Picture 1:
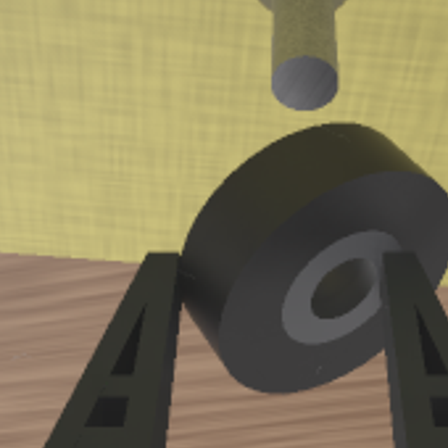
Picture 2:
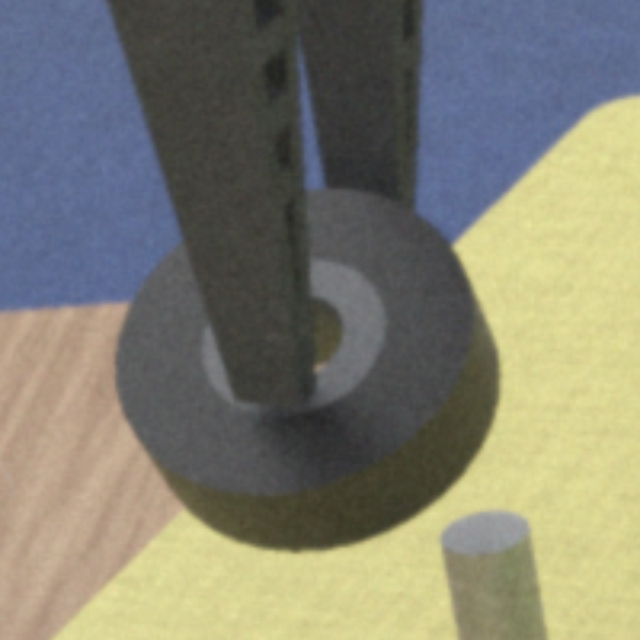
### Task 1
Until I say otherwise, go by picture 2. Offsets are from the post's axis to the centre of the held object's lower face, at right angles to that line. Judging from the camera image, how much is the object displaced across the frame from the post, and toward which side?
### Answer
13 mm toward the left
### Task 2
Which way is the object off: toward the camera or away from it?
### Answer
Away from the camera, 7 mm.
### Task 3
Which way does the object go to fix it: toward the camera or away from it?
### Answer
Toward the camera, 7 mm.
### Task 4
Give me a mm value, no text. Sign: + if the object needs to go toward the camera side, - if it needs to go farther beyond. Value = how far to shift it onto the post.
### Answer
7
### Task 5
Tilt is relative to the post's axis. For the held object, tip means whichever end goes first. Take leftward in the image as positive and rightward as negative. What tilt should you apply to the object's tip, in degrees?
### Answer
9°
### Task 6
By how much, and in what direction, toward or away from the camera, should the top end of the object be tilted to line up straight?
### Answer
29° away from the camera
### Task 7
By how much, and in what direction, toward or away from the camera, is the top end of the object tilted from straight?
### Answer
29° toward the camera
